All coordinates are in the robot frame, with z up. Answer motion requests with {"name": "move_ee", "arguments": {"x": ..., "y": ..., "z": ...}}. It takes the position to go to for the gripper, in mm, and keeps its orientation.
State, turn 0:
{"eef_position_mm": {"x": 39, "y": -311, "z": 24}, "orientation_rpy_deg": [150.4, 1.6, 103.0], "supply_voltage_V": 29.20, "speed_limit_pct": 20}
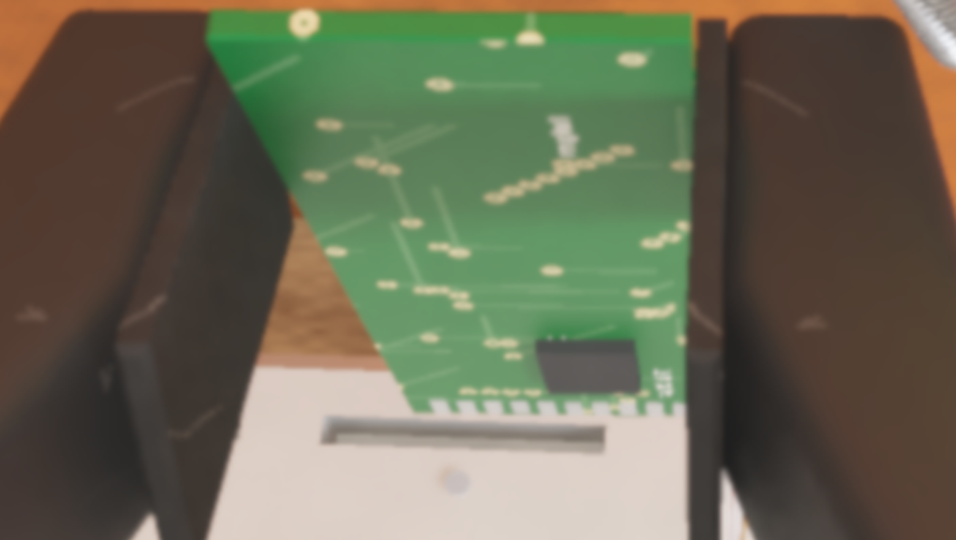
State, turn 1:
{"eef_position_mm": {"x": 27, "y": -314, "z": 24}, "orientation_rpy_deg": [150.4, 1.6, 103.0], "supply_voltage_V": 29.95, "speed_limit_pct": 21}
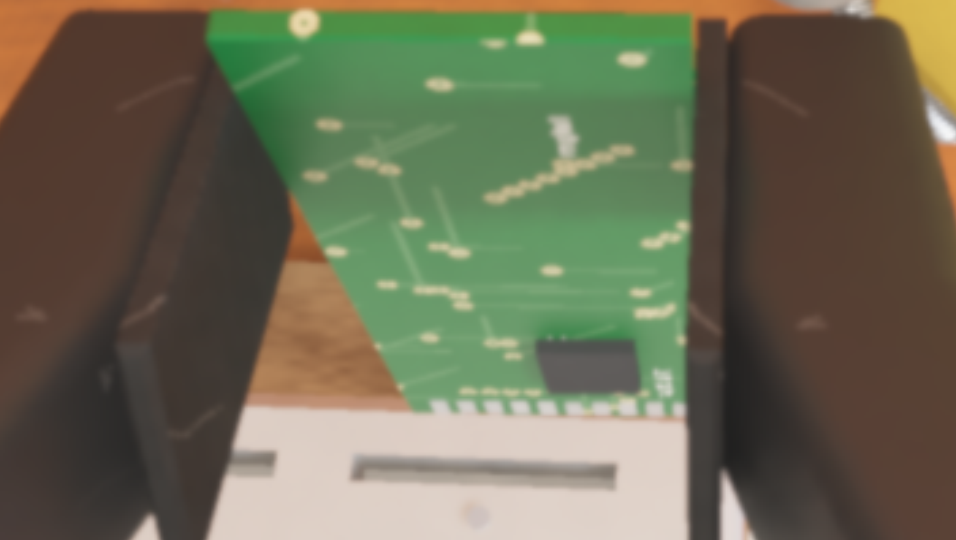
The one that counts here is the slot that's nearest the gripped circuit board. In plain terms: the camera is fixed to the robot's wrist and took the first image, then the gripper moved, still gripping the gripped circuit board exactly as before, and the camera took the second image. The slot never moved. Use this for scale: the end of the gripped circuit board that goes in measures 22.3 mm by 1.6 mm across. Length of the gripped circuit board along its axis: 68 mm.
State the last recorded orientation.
[150.4, 1.6, 103.0]
